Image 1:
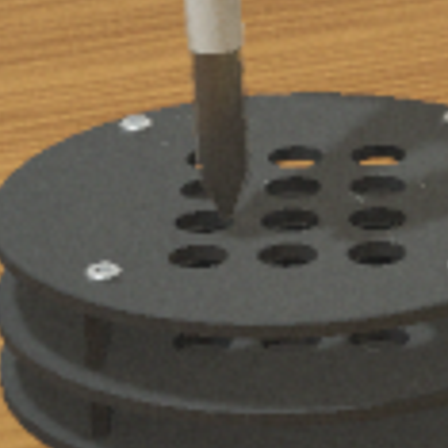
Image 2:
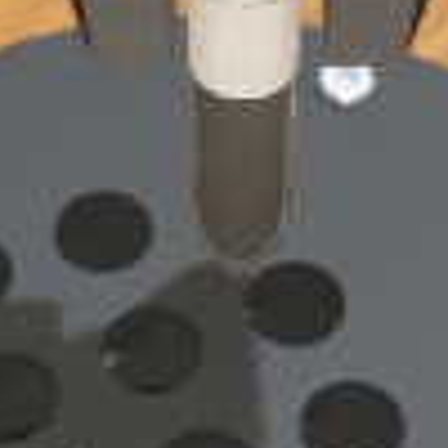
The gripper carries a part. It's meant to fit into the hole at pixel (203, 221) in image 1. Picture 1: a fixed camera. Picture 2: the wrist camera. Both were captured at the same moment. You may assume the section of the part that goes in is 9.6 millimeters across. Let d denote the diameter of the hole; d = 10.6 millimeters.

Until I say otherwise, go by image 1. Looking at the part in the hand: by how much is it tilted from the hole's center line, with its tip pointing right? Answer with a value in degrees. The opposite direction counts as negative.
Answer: 1
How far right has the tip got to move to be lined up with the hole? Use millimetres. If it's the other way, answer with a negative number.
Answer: -4.2
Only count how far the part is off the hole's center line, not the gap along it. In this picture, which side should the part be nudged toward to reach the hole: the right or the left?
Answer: It should be nudged toward the left.
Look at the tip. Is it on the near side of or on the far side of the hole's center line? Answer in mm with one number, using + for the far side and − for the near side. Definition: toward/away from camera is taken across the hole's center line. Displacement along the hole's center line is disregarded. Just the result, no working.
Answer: -4.8
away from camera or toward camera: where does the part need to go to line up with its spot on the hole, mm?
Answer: away from camera, 4.8 mm
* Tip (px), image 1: [227, 218]
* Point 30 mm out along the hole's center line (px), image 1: [196, 63]
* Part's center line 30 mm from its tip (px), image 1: [216, 59]
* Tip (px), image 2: [237, 269]
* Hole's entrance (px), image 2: [294, 303]
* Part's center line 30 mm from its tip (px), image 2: [242, 77]
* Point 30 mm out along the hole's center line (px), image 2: [302, 122]
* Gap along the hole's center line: 2.4 mm
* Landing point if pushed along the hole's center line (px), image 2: [237, 282]
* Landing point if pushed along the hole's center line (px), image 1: [228, 231]
